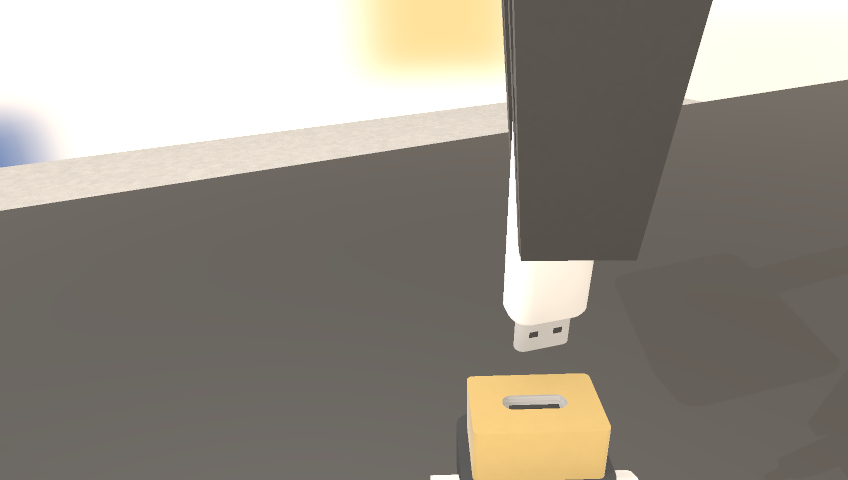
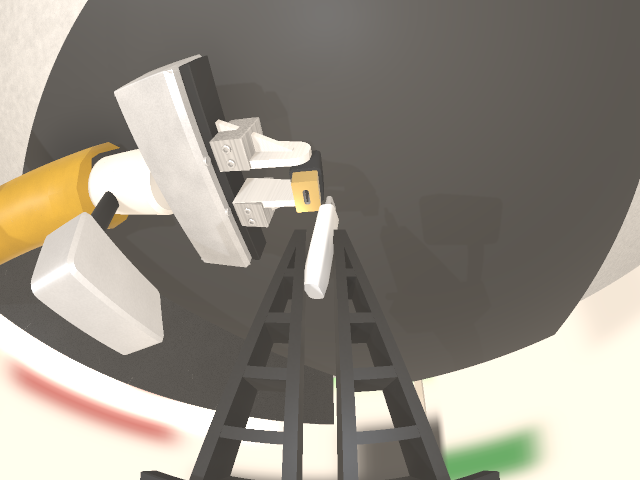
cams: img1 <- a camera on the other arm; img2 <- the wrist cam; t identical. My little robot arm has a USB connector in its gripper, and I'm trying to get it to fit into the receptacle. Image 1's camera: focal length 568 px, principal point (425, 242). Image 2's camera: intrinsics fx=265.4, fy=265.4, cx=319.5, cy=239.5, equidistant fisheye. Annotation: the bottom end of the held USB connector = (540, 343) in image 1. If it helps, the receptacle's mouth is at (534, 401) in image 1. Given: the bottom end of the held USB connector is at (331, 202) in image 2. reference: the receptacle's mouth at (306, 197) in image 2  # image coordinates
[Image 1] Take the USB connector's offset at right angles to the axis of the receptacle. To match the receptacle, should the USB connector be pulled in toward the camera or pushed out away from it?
Pulled in
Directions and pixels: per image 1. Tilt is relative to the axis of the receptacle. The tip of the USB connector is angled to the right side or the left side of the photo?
It is angled to the left side.
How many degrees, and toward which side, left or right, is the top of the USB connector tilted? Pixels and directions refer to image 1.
2 degrees, right
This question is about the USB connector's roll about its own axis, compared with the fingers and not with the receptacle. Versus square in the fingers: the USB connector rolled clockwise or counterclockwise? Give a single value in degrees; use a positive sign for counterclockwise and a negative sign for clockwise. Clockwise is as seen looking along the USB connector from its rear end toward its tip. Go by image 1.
18
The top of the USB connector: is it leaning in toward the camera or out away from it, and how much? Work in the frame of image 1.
In toward the camera, 9 degrees
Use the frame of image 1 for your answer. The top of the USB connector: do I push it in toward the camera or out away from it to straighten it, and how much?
Out away from the camera, 9 degrees
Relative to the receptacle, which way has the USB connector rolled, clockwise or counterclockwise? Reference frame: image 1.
Counterclockwise
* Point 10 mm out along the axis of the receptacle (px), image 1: (538, 338)
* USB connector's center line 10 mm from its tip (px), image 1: (545, 290)
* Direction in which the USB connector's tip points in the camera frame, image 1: [0.04, 0.83, 0.56]
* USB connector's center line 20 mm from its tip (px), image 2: (324, 235)
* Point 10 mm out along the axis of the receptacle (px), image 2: (305, 212)
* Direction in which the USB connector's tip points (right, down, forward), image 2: [0.16, -0.74, 0.65]
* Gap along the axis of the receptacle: 1.7 mm
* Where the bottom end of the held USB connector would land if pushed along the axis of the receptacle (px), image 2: (331, 200)
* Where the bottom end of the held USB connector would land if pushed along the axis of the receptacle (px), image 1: (539, 353)
